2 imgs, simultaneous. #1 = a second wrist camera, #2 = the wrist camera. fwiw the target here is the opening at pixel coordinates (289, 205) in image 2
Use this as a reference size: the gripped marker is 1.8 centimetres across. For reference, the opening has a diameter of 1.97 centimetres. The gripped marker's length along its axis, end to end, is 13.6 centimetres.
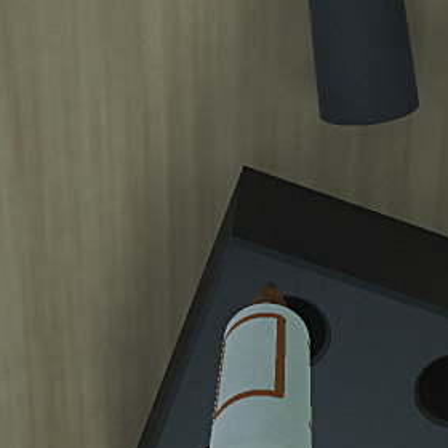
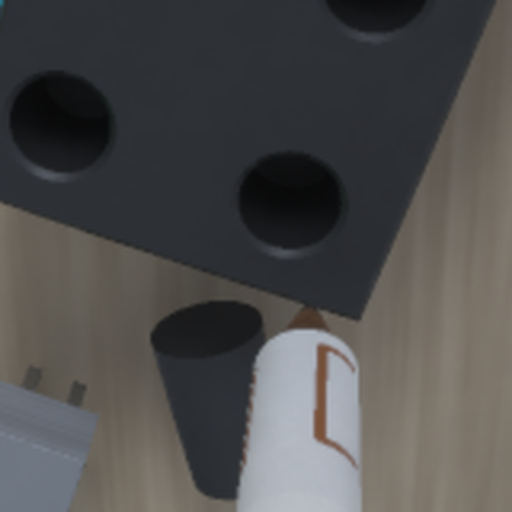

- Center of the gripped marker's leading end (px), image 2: (309,305)
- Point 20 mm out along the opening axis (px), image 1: (284,379)
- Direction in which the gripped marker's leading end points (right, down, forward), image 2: [-0.01, -0.34, 0.94]
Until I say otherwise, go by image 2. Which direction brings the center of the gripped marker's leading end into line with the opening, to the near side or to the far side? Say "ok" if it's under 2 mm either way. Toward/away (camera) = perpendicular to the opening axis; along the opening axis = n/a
Near side
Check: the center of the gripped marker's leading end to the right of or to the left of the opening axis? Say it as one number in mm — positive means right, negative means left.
5
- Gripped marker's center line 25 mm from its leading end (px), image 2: (306,374)
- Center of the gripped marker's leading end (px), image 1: (270,284)
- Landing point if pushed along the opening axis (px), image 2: (310,287)
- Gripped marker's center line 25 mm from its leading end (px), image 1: (266,340)
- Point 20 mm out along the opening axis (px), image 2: (286,252)
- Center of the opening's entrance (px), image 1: (286,334)
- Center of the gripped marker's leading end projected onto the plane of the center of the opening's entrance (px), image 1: (271,270)
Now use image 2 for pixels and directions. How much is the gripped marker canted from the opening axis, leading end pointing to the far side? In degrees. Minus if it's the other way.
1
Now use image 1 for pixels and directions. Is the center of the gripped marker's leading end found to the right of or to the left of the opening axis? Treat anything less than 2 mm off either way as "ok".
Left
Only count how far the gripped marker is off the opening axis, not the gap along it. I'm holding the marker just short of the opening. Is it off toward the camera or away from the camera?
It's off toward the camera.
